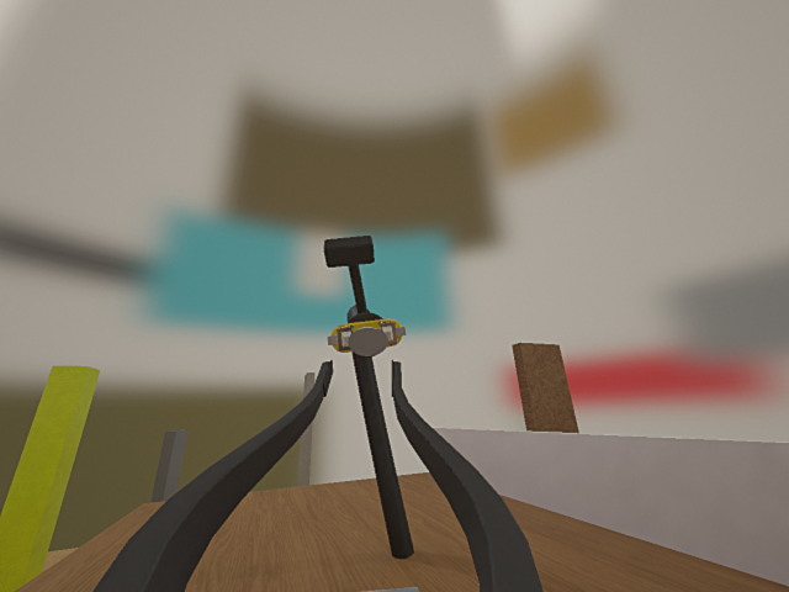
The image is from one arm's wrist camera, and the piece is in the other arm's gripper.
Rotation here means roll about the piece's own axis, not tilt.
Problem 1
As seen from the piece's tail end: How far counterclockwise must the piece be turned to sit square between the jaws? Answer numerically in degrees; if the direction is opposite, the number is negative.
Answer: -6.4
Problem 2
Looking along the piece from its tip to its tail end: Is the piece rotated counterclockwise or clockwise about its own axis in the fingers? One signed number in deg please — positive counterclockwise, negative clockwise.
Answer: -6.4
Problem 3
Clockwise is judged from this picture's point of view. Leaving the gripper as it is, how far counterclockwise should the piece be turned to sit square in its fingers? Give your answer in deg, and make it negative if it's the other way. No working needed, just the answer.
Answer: 6.4
